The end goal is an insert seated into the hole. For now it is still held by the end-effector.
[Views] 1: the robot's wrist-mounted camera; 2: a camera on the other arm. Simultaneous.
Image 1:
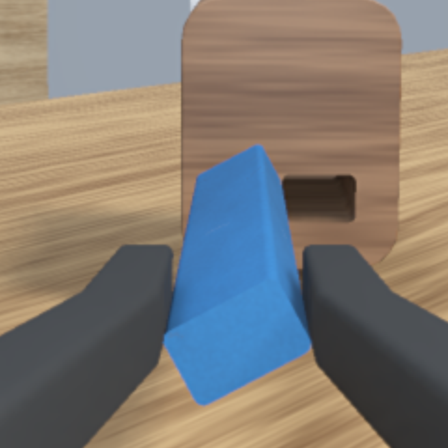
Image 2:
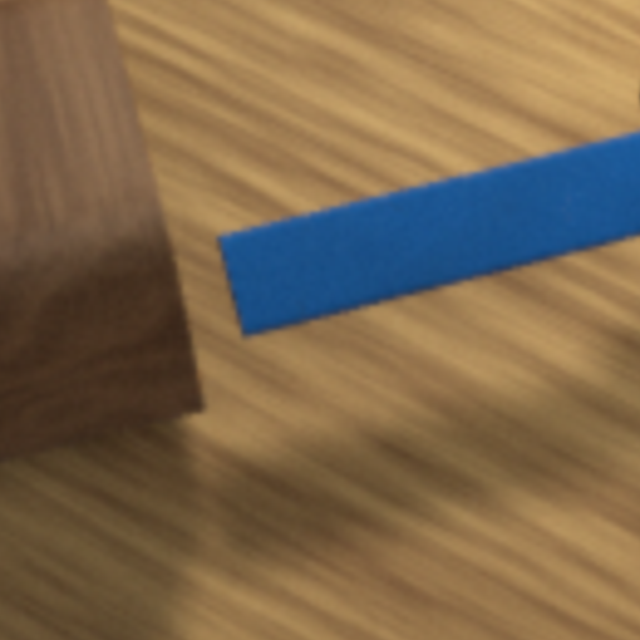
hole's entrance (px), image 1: [319, 198]
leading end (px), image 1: [238, 180]
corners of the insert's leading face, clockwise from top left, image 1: [194, 177], [260, 142], [283, 184], [216, 219]
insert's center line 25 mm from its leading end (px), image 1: [238, 207]
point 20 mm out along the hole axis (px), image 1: [326, 222]
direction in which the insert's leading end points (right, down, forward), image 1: [-0.02, -0.05, 1.00]
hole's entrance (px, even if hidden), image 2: [158, 223]
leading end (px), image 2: [230, 287]
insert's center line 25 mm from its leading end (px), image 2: [372, 251]
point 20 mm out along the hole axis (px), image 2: [267, 197]
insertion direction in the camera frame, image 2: [-0.96, 0.24, -0.13]
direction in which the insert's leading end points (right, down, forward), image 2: [-0.96, 0.25, -0.11]
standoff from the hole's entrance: 8.8 mm
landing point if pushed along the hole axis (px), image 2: [179, 299]
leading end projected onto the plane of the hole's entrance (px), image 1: [238, 172]
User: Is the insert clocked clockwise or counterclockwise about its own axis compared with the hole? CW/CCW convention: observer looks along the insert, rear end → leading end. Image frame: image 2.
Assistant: counterclockwise
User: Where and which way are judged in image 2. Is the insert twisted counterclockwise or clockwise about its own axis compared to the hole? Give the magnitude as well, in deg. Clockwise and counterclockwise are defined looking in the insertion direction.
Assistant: 28° counterclockwise
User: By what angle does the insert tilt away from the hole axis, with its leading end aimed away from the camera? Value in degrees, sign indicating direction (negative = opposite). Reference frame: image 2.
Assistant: 1
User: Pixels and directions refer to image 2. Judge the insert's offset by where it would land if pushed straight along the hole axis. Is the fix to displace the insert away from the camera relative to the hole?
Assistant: Yes
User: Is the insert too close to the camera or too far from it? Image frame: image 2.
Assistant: Too close
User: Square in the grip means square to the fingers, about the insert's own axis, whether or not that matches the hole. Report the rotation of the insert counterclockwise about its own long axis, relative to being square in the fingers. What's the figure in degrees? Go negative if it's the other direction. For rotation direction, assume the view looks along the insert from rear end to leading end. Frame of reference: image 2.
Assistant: 28
